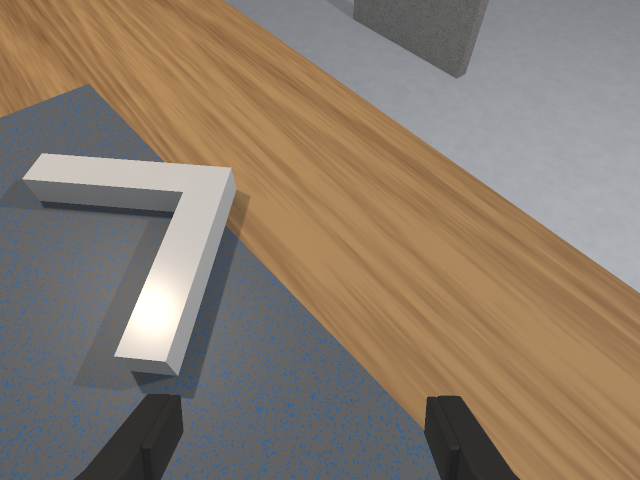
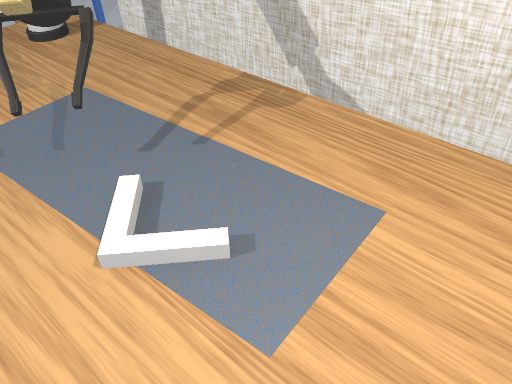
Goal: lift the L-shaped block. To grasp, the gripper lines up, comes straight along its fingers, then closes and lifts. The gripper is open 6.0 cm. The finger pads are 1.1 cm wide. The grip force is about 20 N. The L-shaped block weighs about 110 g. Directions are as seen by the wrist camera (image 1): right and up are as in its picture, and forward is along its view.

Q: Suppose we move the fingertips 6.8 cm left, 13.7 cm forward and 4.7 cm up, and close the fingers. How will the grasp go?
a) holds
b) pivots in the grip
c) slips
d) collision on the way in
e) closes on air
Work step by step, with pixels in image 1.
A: Open fingertips: (148, 233) and (249, 234)
Their height above the table: 1.5 cm
Way in: clear.
The fingers overlap it by 1.5 cm from their tips.
Width at the pads: 2.5 cm
Once gripped, the pads press on it head-on.
Weight: about 110 g
Center of mass: (153, 220)
The pads can hold that.
Answer: a
